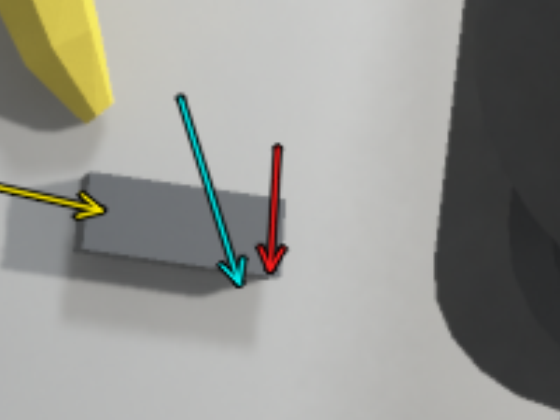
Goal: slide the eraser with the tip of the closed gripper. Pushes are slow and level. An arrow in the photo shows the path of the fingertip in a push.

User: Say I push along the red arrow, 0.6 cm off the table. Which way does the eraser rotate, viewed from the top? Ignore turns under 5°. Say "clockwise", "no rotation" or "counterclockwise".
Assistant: clockwise
